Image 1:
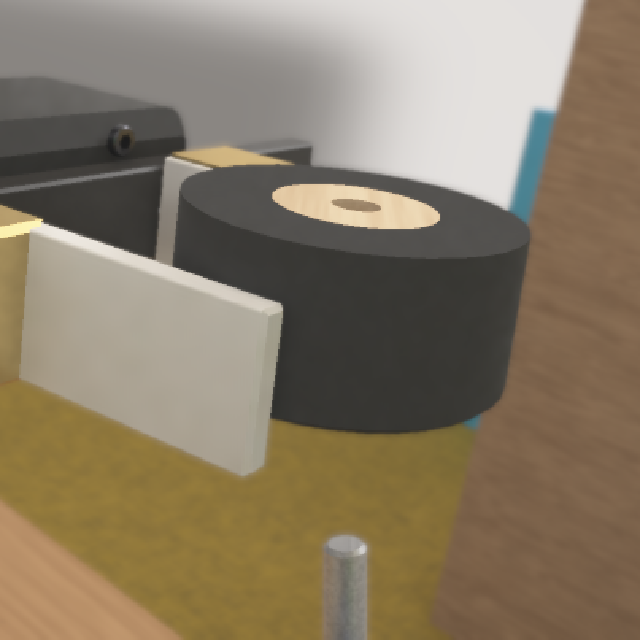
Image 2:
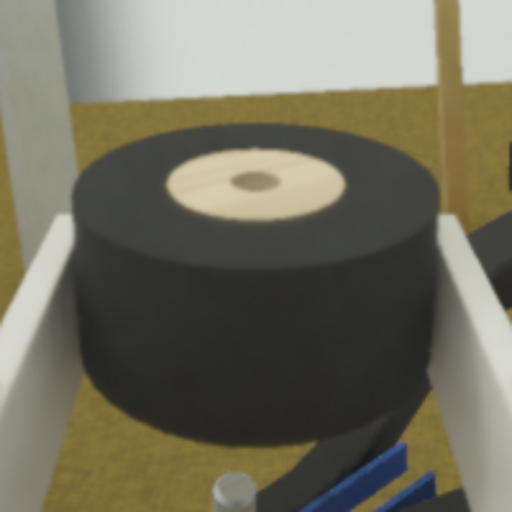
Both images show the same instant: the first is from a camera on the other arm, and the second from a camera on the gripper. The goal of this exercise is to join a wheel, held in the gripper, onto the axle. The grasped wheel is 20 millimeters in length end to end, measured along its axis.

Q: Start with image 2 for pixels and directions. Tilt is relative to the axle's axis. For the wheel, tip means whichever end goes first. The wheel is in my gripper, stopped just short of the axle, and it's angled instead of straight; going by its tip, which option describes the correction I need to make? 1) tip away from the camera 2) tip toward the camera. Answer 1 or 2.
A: 1
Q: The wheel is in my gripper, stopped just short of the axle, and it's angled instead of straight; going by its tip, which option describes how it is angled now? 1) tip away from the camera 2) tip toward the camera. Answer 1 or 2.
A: 2
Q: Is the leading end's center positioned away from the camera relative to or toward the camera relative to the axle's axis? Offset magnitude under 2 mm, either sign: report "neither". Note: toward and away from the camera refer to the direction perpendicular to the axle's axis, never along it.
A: neither
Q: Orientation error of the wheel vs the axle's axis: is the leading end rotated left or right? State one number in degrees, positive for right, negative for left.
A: 1
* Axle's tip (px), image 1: (345, 543)
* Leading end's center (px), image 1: (334, 361)
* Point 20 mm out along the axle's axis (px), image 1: (345, 394)
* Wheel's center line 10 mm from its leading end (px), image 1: (345, 284)
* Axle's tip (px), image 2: (235, 486)
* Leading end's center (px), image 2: (255, 335)
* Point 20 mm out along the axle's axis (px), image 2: (236, 366)
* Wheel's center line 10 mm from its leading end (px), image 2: (255, 259)
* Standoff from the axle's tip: 24.9 mm
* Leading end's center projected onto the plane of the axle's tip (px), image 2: (252, 486)
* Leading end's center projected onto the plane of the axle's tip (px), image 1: (335, 550)
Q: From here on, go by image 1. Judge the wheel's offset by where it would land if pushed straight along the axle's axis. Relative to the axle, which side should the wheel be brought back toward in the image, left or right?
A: Right
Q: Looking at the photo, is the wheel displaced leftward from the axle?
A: Yes
